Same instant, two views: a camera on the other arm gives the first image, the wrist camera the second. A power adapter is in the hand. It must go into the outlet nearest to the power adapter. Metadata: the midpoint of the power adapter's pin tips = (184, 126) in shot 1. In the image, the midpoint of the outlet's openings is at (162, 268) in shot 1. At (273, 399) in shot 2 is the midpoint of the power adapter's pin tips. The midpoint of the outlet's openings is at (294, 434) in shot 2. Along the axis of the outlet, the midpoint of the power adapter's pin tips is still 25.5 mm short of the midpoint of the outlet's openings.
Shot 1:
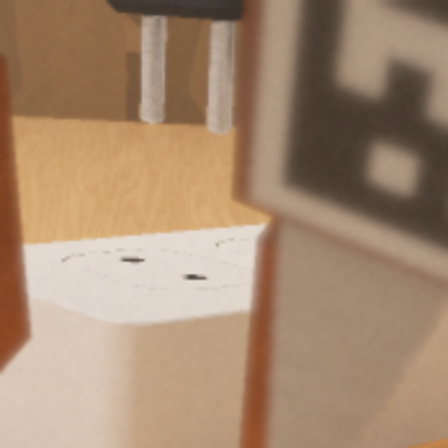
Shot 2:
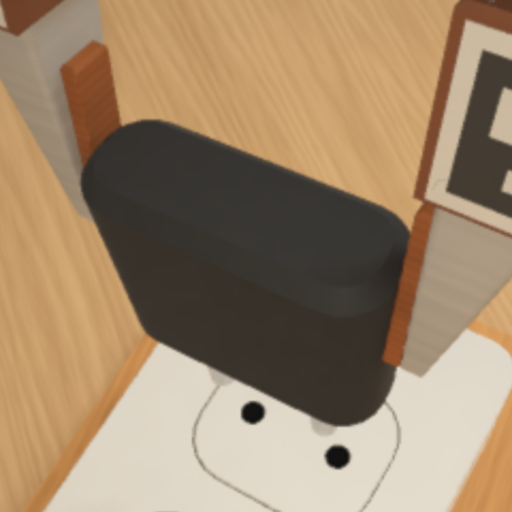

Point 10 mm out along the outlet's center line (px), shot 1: (165, 214)
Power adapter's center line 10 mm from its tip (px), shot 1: (186, 68)
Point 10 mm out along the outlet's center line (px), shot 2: (290, 415)
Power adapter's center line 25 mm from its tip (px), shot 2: (260, 324)
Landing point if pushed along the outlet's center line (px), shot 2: (285, 450)
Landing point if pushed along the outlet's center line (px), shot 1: (177, 266)
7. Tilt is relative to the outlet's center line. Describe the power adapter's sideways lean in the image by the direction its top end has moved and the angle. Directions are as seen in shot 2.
Right, 2°
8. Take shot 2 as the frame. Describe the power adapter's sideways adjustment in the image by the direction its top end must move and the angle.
Left, 2°
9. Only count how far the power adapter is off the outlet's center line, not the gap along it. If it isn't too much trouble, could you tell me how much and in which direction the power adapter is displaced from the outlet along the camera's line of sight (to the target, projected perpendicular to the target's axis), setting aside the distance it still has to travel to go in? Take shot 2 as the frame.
2.8 mm toward the camera
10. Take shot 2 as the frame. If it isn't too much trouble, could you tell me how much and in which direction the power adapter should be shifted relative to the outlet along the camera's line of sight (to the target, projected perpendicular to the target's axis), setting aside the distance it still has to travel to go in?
2.8 mm away from the camera
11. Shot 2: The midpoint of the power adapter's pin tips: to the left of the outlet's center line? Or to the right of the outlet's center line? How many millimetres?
2.4 mm left
